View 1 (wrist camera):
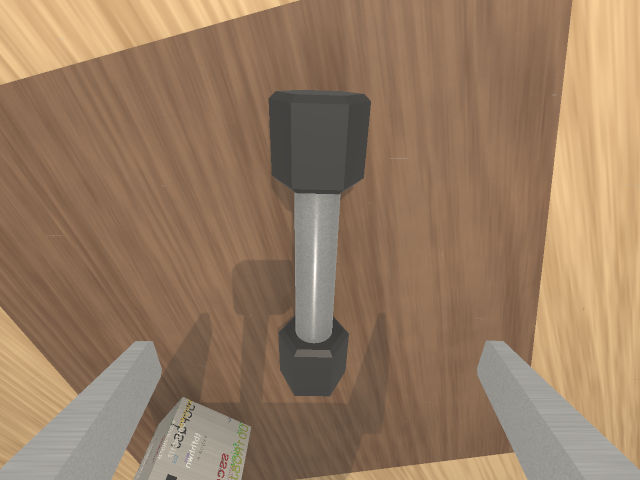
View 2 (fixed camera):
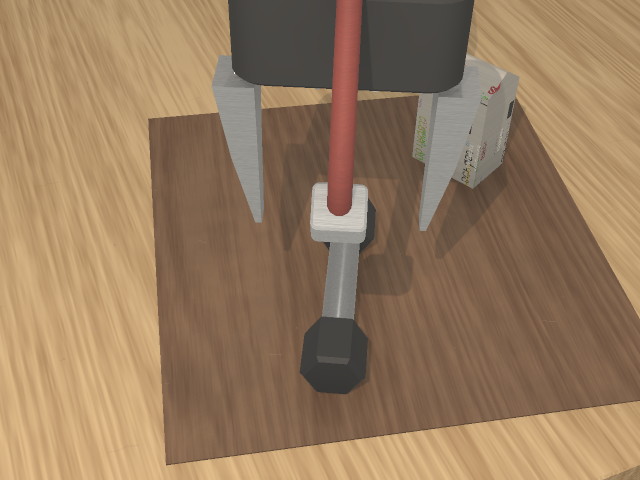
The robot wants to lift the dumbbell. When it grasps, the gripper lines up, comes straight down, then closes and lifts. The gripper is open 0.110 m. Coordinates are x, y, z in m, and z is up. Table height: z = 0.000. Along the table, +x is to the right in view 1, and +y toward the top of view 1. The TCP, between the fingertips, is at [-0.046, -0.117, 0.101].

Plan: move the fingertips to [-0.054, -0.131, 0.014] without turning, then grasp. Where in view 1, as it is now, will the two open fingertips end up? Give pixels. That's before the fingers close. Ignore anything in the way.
[214, 258] and [398, 258]

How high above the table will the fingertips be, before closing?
0.014 m

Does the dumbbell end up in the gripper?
Yes.
